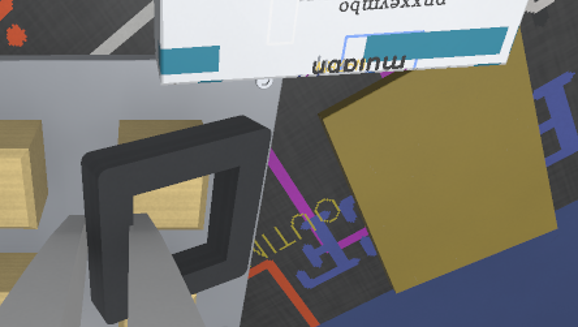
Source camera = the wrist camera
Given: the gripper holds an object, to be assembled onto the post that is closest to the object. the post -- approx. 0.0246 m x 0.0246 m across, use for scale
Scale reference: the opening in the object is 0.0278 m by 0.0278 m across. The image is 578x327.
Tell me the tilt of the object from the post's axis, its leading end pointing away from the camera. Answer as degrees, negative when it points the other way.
-8

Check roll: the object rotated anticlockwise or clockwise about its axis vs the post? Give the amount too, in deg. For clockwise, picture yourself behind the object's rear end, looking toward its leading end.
2° anticlockwise
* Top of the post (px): (162, 194)
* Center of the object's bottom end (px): (165, 213)
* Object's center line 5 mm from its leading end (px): (175, 223)
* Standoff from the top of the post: 1.15 cm
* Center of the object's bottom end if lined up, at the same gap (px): (165, 215)
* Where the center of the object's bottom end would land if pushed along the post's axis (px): (162, 192)
